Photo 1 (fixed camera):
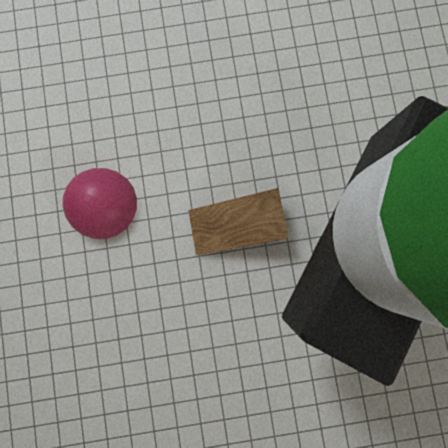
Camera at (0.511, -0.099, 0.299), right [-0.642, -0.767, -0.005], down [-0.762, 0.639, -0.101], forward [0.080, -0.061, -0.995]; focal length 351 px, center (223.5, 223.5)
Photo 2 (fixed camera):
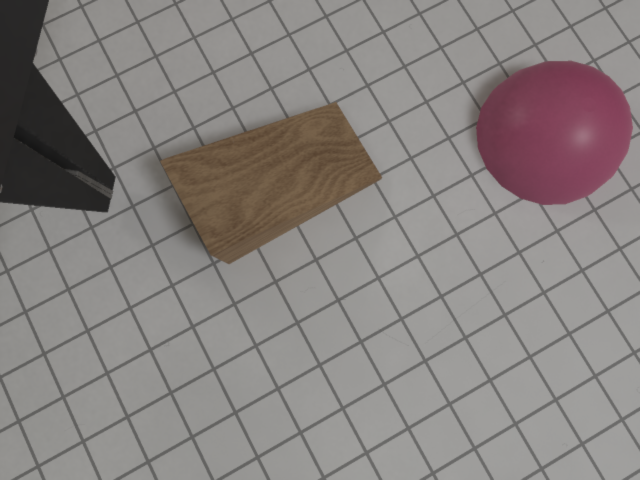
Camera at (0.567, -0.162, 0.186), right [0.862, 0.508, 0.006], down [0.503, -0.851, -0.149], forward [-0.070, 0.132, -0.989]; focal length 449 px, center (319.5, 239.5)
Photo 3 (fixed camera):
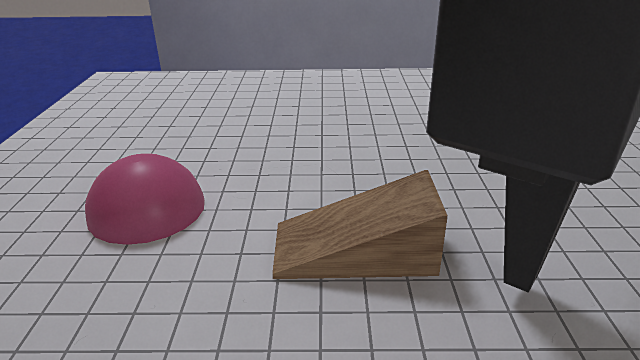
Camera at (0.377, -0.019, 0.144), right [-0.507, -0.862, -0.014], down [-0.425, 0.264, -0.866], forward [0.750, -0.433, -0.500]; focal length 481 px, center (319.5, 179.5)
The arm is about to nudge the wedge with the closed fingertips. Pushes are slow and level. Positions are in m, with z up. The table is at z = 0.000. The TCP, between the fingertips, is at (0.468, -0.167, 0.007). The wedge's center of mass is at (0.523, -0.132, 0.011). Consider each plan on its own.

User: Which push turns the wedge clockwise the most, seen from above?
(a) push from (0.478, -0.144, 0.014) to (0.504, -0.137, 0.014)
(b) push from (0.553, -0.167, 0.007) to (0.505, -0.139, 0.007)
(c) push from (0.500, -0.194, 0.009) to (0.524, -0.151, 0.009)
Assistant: (b)

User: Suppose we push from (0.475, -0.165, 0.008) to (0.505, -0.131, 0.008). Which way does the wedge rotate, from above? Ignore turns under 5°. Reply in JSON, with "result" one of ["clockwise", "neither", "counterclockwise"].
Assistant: {"result": "clockwise"}

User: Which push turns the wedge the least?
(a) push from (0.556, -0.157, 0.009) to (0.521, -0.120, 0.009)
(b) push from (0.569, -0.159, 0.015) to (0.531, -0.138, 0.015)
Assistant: (b)

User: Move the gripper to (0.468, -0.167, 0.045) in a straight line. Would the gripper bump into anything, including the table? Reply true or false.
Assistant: false

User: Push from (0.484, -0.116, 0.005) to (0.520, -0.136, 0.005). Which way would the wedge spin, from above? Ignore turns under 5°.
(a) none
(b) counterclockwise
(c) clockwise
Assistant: b

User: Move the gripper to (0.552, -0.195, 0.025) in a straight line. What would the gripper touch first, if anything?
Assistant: Nothing

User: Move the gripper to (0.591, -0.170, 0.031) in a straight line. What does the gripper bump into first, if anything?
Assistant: The wedge

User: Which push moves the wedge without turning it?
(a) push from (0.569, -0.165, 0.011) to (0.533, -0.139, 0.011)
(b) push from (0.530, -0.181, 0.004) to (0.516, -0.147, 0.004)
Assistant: (a)
